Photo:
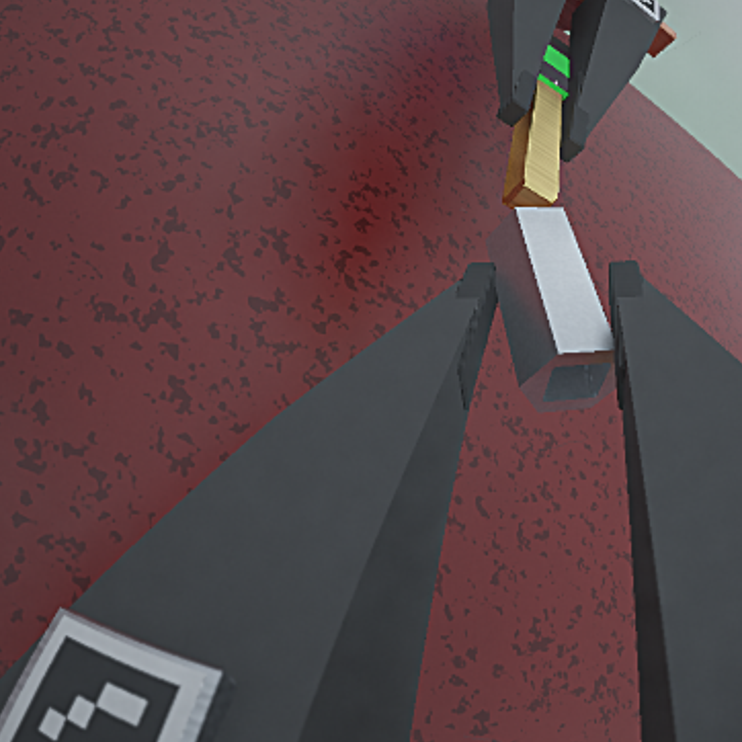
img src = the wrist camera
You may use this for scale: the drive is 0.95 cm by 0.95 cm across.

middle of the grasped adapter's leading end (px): (531, 239)
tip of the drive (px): (529, 203)
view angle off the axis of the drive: 38.7°
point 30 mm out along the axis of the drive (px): (519, 304)
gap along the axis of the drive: 14 mm
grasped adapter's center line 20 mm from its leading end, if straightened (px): (524, 314)
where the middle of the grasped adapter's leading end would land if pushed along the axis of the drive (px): (535, 195)
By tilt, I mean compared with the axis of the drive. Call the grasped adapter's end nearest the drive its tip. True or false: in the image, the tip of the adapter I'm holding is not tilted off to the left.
False
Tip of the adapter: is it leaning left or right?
Left.
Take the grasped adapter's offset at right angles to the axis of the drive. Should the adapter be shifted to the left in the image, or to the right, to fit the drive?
It should be shifted to the left.
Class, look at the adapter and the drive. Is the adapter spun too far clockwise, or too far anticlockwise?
anticlockwise
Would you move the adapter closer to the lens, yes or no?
No
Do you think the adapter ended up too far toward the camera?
Yes
